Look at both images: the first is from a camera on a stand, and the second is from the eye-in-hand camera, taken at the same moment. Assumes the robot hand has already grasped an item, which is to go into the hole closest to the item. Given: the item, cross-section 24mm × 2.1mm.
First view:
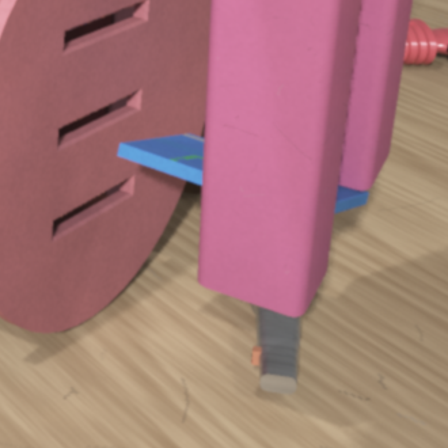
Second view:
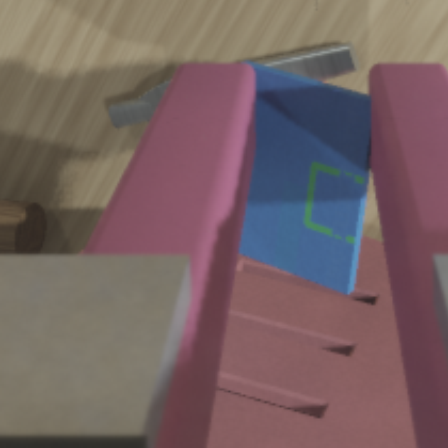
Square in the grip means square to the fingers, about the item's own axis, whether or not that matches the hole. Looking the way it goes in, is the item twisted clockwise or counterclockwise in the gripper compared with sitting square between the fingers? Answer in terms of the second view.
It's twisted clockwise in the gripper.
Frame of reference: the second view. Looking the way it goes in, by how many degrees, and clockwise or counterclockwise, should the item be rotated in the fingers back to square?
It should be rotated 29.1° counterclockwise back to square.
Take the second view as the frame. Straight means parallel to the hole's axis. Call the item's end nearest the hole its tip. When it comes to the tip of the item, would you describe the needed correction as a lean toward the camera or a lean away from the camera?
Away
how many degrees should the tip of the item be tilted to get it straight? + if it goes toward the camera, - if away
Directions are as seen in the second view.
-2.5°
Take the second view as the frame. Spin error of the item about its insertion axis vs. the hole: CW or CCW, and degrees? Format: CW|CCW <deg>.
CW 12.5
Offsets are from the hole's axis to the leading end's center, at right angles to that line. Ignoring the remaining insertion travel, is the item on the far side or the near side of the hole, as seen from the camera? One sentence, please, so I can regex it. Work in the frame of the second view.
It is on the far side.
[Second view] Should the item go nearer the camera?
Yes
